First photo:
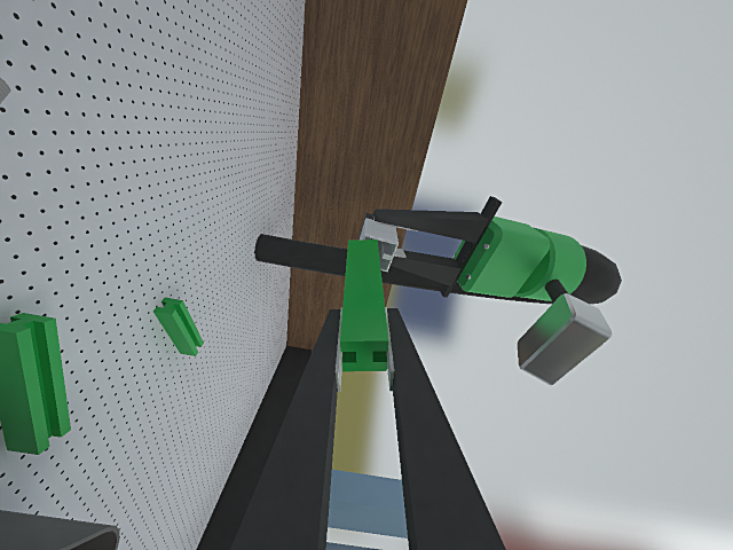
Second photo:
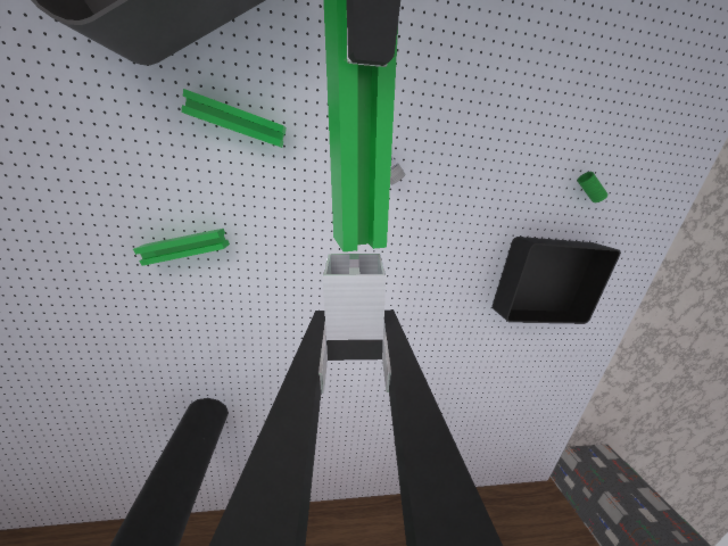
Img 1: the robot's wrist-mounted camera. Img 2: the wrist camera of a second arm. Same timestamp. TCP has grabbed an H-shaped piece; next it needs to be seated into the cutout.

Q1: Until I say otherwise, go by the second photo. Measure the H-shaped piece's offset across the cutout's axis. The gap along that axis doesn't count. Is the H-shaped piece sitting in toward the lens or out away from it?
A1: out
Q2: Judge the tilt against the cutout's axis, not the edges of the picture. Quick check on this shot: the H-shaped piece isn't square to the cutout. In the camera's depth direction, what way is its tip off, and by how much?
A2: Away from the camera, 2°
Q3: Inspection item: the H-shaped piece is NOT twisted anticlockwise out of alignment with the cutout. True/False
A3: False
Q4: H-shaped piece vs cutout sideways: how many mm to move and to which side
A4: 2.1 mm, left
